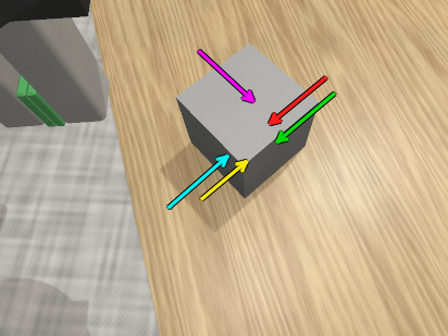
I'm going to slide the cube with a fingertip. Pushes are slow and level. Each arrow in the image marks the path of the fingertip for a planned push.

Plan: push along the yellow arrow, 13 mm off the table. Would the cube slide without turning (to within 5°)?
No.
